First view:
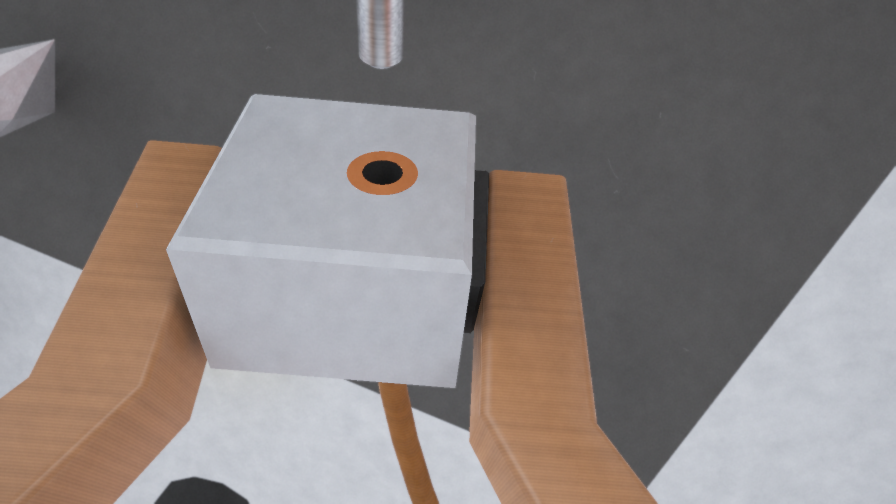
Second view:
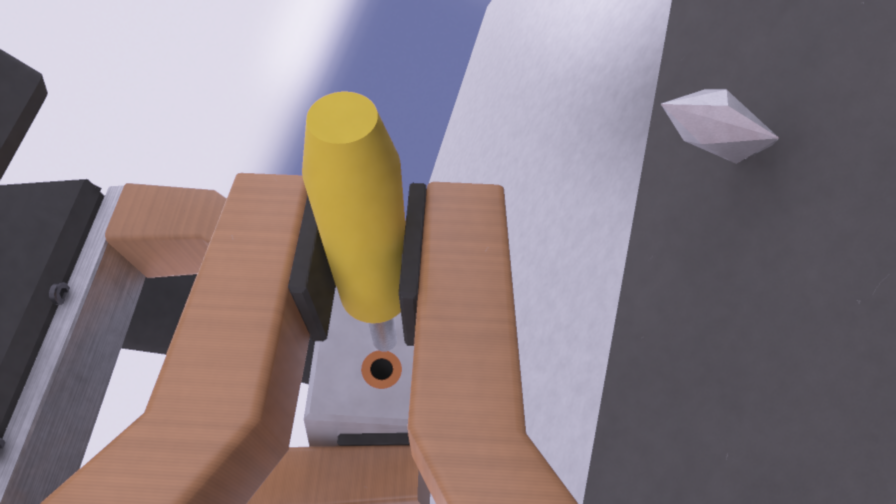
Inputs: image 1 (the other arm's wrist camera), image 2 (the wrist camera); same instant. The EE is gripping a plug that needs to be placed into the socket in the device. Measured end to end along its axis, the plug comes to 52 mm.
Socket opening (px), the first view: (382, 172)
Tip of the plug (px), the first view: (381, 59)
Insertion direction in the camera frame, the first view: [-0.07, 0.71, 0.70]
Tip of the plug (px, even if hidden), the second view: (385, 341)
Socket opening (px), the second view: (381, 369)
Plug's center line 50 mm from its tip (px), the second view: (344, 131)
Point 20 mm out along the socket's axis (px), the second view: (388, 322)
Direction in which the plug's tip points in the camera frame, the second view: [-0.01, 0.53, 0.85]
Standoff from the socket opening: 13 mm
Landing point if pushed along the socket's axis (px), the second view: (381, 369)
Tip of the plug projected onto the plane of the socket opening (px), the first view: (382, 172)
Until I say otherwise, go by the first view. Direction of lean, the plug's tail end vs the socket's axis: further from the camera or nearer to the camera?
Nearer
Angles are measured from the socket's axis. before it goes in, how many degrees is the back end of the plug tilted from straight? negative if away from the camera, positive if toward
+7°
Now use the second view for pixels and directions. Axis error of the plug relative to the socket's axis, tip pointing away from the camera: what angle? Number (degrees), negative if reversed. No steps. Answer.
+1
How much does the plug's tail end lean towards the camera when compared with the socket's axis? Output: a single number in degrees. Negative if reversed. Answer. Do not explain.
+1
